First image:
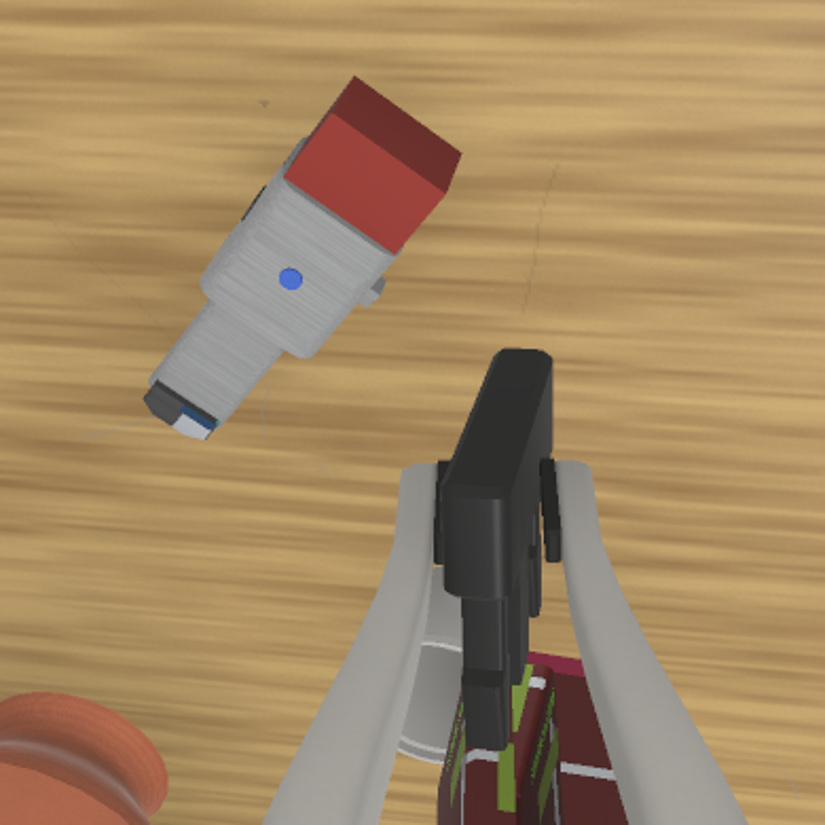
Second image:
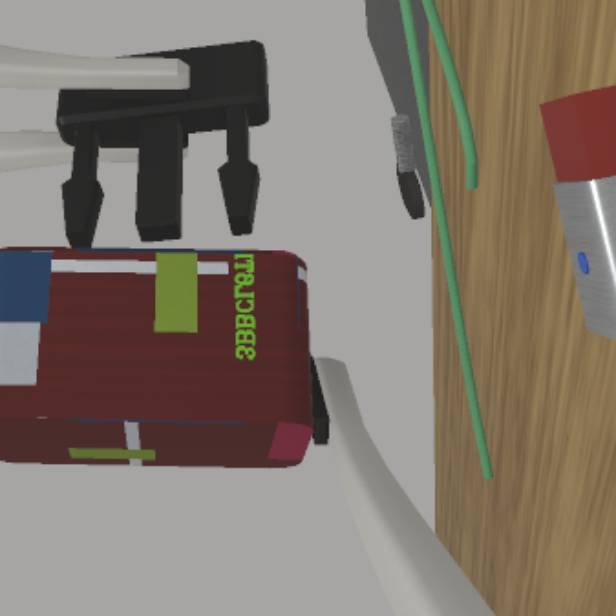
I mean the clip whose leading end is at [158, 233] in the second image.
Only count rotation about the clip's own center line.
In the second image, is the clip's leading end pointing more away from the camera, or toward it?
toward
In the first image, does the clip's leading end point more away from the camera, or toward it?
away
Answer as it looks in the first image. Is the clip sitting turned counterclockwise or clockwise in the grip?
clockwise
